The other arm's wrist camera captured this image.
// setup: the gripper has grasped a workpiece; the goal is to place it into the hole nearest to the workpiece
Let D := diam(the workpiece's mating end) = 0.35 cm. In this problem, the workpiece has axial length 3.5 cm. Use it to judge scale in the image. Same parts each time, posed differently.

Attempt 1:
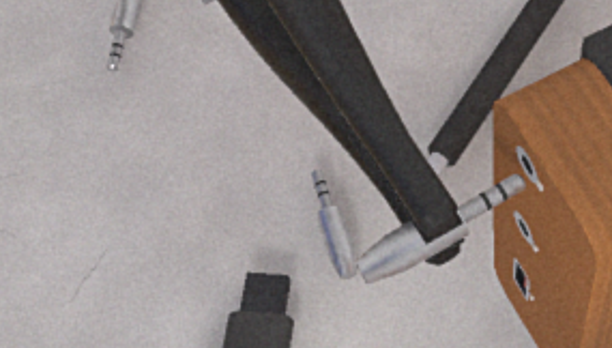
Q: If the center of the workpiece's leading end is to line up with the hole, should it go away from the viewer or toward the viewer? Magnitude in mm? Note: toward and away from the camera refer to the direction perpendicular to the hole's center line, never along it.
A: Away, 1 mm
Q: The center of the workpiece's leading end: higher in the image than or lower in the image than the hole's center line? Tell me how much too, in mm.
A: Lower, 2 mm

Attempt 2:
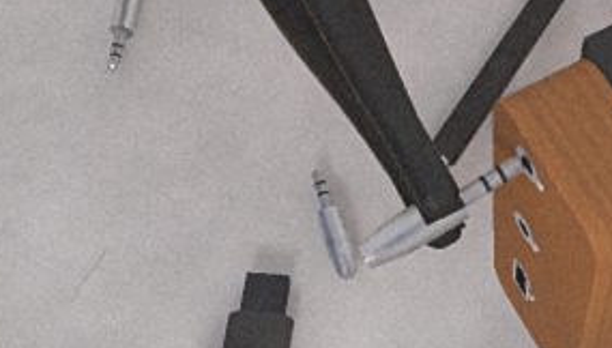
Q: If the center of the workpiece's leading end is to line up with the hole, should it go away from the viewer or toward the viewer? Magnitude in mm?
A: Toward, 1 mm
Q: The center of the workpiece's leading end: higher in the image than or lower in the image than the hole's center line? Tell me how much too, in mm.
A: Higher, 1 mm

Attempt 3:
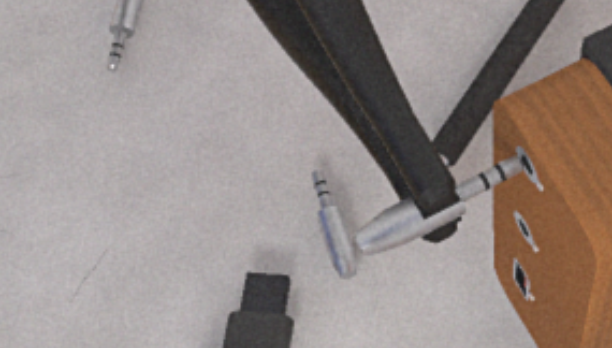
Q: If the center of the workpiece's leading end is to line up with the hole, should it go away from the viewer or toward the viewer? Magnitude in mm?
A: Toward, 3 mm
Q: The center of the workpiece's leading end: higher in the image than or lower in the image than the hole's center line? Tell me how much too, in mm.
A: Higher, 1 mm

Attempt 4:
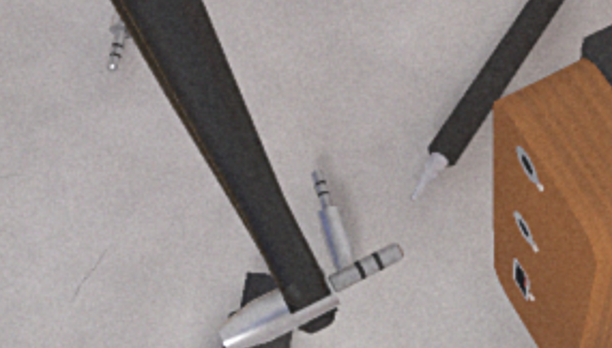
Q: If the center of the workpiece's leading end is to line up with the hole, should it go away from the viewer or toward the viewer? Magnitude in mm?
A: Away, 4 mm
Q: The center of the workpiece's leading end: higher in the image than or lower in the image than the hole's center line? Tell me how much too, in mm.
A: Lower, 3 mm

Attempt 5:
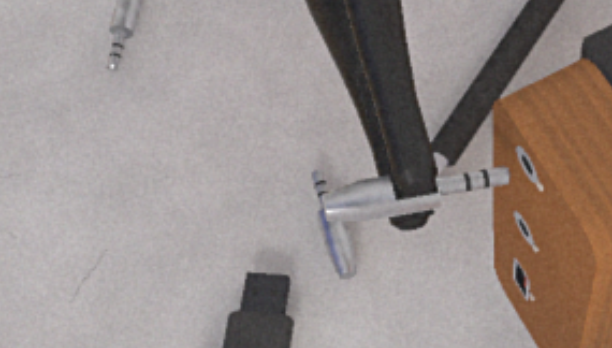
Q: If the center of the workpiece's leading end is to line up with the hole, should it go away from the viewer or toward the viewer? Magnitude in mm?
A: Away, 2 mm

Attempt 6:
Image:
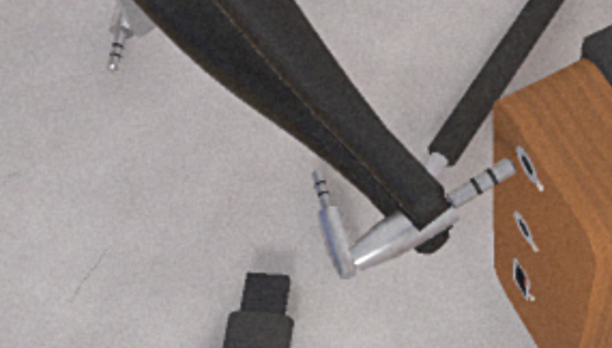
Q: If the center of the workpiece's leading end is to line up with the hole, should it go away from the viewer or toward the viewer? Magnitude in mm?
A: 0 mm
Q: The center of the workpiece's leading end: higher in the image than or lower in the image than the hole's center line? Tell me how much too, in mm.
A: Higher, 1 mm

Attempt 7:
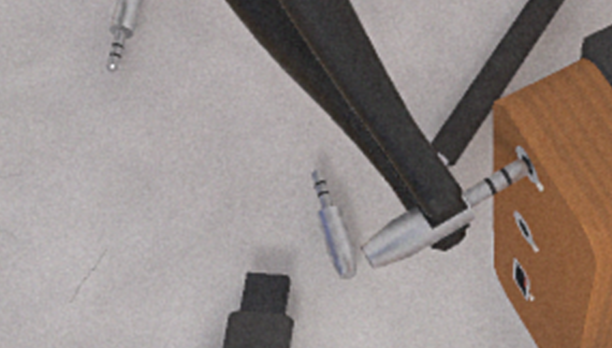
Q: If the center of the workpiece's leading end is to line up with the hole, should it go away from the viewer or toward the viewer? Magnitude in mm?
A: 0 mm
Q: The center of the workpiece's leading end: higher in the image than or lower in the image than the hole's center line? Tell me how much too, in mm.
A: 0 mm

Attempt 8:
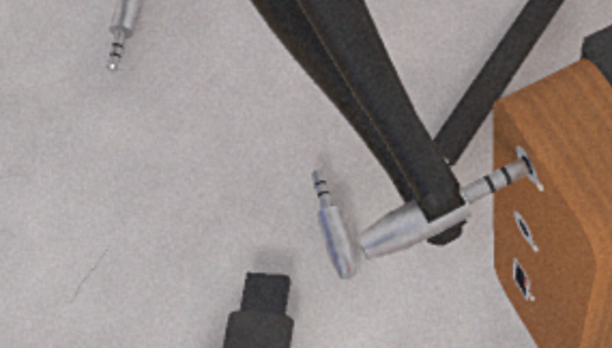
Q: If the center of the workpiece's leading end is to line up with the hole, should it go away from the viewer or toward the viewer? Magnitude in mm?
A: 0 mm
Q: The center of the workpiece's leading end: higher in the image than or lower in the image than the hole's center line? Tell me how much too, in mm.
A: 0 mm
